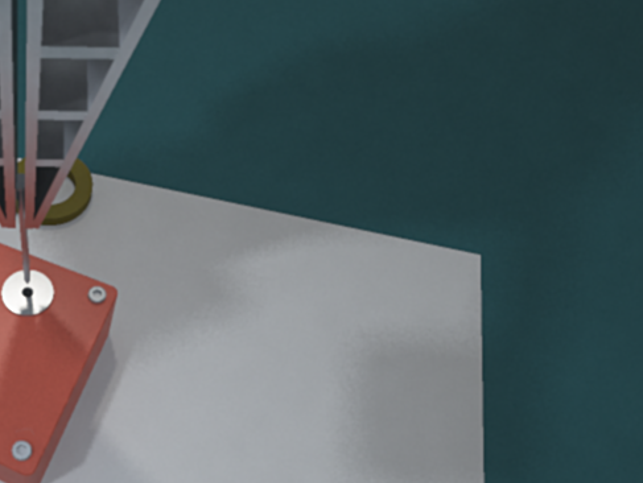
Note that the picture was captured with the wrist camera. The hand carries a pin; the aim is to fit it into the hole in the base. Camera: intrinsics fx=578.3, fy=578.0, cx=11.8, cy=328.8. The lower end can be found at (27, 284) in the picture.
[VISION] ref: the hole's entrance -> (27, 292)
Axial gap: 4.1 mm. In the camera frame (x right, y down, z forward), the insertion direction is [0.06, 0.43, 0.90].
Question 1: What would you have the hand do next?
It's lined up and straight, so slide it straight in.

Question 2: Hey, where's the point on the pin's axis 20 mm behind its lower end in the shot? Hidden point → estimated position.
(24, 247)

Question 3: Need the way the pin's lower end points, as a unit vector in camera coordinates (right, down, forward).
[0.06, 0.42, 0.90]

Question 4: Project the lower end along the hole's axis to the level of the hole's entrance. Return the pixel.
(28, 290)
